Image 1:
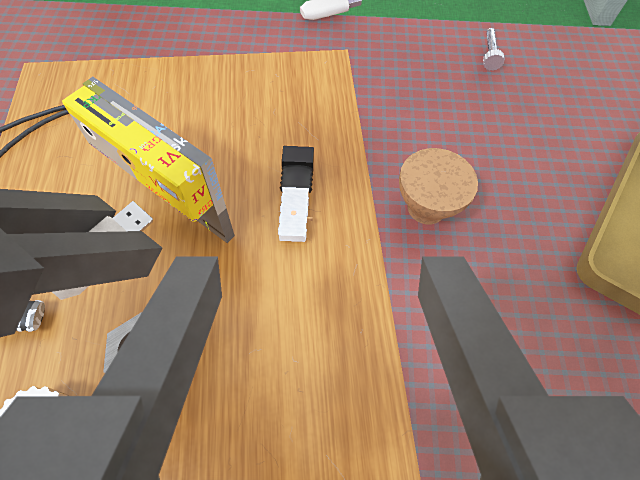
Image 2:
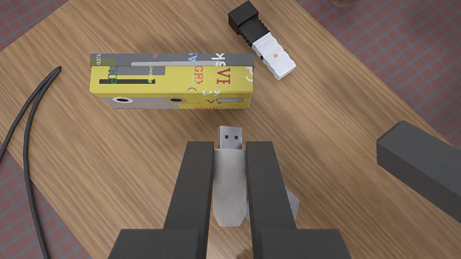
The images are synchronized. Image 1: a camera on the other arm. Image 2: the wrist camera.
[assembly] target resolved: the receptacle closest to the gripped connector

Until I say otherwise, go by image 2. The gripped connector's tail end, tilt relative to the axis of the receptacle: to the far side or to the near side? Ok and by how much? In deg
0 degrees
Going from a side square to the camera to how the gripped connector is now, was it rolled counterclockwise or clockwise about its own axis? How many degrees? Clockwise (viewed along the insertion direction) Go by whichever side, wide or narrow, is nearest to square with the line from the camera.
clockwise, 21 degrees
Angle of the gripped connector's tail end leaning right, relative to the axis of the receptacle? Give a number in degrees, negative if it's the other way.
0
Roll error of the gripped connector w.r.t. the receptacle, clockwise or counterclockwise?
clockwise
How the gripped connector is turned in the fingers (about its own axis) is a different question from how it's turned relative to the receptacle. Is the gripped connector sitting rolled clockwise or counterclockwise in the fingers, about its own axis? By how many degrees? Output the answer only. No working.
clockwise, 21 degrees
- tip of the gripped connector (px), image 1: (143, 211)
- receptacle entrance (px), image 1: (167, 189)
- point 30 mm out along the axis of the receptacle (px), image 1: (116, 234)
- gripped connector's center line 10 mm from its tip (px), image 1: (126, 226)
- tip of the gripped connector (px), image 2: (229, 127)
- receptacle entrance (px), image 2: (229, 100)
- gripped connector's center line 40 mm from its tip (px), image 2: (229, 206)
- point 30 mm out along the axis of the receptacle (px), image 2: (229, 156)
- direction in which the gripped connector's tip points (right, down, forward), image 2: [0.00, -0.98, 0.19]
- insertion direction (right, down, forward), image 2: [0.00, -0.98, 0.19]
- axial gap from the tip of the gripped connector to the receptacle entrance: 15 mm
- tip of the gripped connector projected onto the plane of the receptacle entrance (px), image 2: (229, 100)
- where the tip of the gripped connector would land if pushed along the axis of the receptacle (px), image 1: (167, 190)
